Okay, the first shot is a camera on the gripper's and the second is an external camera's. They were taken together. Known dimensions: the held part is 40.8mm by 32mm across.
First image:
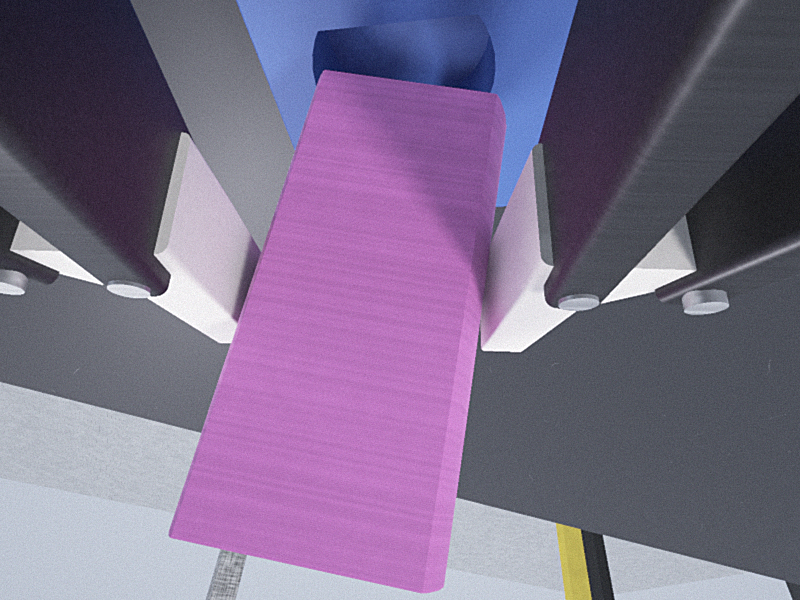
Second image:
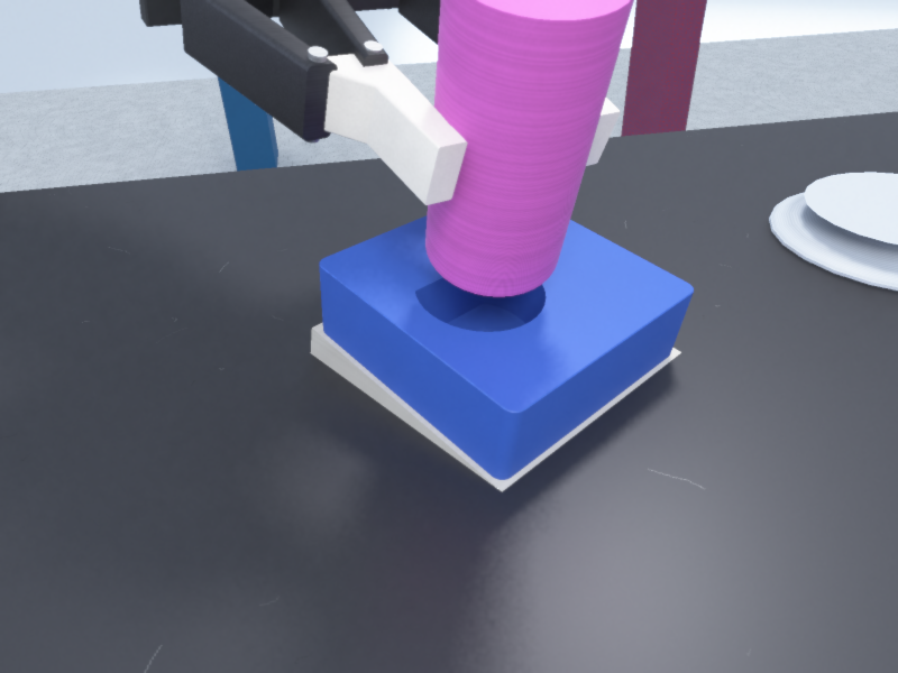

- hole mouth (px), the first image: [403, 76]
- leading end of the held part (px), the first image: [408, 125]
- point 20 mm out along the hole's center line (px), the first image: [397, 133]
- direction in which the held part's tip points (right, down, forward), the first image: [0.19, -0.91, 0.36]
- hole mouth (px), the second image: [480, 289]
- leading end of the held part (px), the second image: [492, 245]
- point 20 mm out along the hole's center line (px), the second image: [486, 235]
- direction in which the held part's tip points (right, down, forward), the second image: [-0.07, 0.59, 0.80]
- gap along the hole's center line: 16 mm
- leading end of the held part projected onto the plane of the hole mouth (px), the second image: [486, 288]
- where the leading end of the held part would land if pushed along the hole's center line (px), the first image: [412, 79]
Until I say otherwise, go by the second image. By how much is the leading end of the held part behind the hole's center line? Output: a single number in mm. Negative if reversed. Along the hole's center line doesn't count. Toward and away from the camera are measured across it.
1
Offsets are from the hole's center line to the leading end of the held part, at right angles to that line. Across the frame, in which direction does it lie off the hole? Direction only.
right
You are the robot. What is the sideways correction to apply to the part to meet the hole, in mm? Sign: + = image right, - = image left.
-2 mm
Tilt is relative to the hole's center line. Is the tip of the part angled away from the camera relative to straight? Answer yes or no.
yes
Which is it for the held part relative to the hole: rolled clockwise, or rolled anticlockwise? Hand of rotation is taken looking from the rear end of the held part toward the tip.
clockwise
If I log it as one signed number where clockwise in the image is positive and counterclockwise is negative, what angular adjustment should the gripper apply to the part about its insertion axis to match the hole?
-8.4°
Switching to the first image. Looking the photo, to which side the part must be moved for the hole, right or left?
Left
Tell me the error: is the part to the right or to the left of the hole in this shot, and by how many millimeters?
To the right, 2 millimeters
